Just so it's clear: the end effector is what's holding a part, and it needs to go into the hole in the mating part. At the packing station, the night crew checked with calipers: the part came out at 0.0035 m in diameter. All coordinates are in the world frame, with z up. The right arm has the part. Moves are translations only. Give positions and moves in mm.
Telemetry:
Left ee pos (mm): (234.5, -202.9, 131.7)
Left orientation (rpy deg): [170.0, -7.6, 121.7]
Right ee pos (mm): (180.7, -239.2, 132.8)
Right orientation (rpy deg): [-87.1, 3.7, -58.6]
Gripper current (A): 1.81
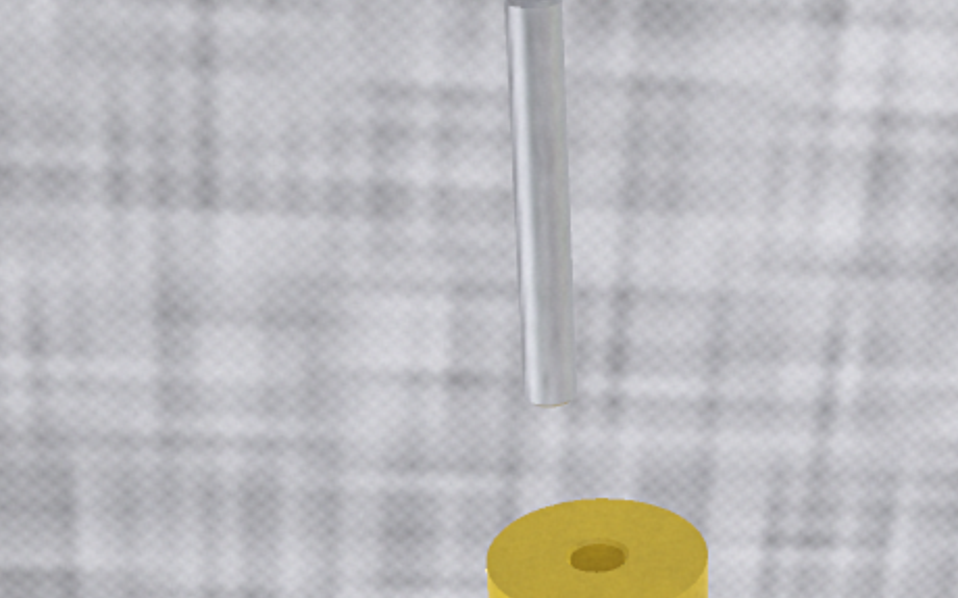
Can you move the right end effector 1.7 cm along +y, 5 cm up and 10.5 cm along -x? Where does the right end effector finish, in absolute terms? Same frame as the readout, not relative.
(75.7, -222.2, 182.8)
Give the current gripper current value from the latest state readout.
1.81 A
